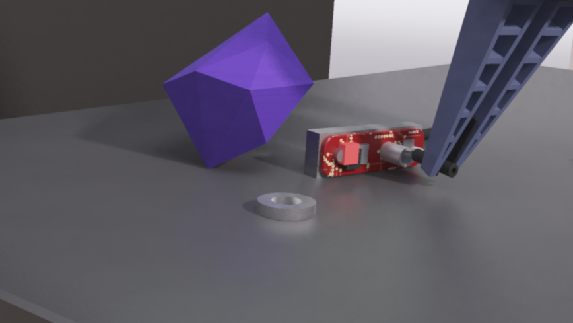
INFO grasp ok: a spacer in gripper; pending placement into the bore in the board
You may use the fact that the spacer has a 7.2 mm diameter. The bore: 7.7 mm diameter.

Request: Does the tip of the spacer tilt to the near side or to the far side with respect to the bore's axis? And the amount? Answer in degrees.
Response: 2 degrees to the near side

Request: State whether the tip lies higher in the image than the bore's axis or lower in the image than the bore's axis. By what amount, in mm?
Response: 3.0 mm higher

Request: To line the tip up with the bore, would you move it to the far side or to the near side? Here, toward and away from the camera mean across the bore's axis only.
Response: Near side

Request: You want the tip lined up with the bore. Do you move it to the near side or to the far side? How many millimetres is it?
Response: 3.7 mm to the near side

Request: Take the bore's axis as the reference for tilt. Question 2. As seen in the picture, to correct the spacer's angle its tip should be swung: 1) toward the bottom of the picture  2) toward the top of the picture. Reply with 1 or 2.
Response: 1

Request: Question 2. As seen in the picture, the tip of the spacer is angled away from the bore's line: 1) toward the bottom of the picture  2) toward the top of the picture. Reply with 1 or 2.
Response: 2
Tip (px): (416, 154)
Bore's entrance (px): (406, 157)
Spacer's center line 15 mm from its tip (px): (436, 163)
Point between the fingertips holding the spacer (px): (437, 170)
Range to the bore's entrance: 45.5 cm
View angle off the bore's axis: 46 degrees
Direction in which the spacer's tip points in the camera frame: [-0.61, -0.30, 0.73]
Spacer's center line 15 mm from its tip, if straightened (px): (436, 160)
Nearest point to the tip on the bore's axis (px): (410, 158)
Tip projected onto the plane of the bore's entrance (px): (412, 153)
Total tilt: 6 degrees
